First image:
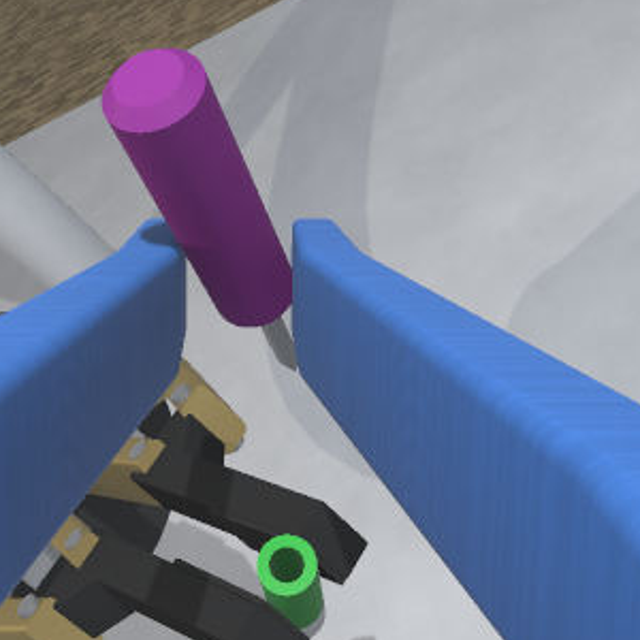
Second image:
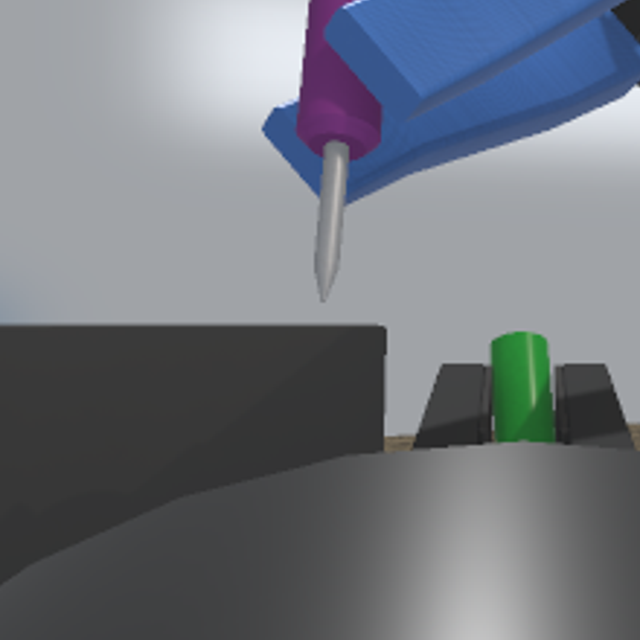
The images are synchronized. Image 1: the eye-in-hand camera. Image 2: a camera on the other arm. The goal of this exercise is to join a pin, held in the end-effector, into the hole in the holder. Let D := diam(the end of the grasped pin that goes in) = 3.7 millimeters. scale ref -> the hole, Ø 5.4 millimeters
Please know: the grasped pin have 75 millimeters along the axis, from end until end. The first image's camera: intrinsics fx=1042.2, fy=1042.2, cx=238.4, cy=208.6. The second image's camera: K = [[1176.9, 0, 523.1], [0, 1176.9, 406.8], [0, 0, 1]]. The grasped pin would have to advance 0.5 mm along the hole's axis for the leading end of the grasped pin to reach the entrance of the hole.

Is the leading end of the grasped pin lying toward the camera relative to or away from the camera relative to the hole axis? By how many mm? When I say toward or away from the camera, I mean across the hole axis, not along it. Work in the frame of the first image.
Away, 31.8 mm
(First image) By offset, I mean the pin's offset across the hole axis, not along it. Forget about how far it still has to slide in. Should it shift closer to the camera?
Yes
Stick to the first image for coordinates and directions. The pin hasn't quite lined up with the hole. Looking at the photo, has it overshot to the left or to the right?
It has overshot to the right.
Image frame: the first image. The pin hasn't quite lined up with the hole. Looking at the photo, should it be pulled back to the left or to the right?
It should be pulled back to the left.
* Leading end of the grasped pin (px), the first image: (295,369)
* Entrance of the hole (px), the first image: (286,564)
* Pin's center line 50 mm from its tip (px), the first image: (210,201)
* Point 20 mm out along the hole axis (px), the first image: (274,517)
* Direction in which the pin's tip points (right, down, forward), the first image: [0.27, 0.56, 0.78]
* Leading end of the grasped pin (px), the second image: (322,302)
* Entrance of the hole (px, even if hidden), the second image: (518,345)
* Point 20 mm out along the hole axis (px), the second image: (511,235)
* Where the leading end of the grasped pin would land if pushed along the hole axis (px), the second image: (322,305)
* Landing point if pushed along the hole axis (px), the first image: (295,371)
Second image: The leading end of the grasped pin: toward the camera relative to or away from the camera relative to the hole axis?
Toward
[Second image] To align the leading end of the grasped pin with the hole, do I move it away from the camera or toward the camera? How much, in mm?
Away, 14.8 mm
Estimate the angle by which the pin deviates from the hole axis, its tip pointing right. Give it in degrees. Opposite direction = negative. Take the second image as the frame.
-5
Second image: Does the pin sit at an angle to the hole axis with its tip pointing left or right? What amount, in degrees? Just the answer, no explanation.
Left, 5°
